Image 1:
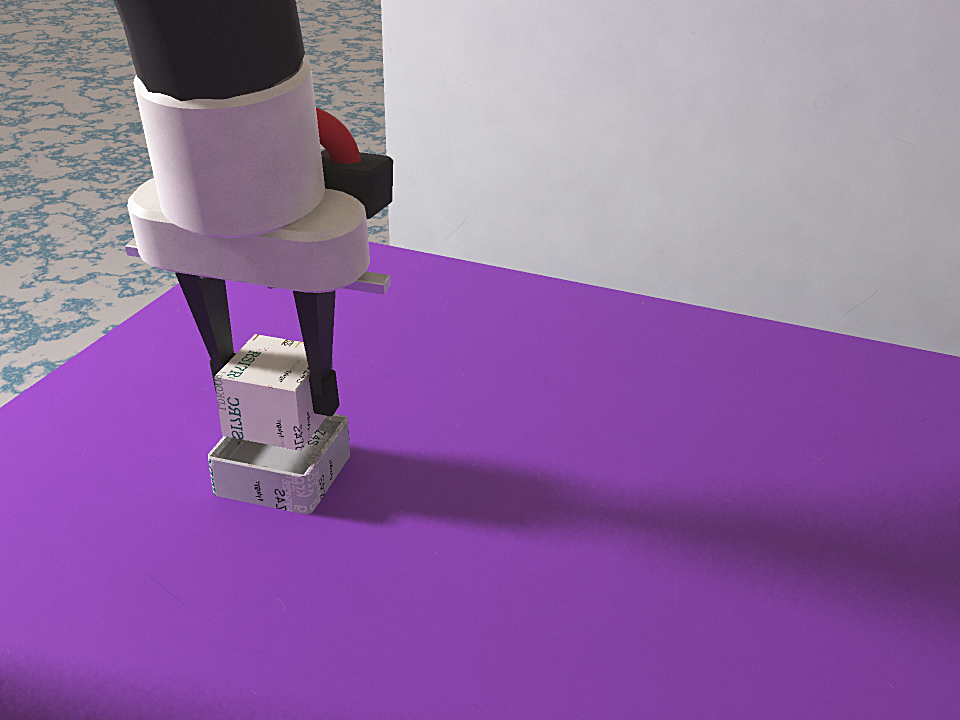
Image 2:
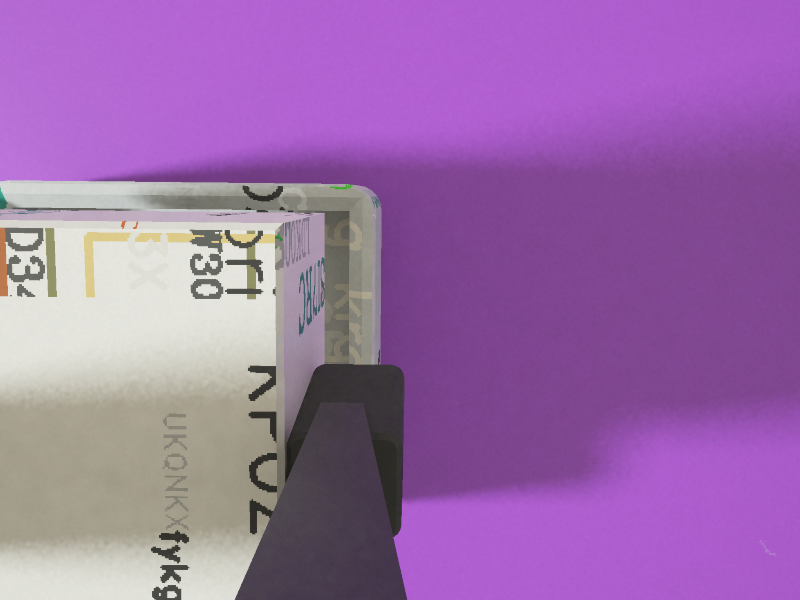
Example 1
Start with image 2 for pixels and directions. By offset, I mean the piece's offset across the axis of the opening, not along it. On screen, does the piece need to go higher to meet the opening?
No
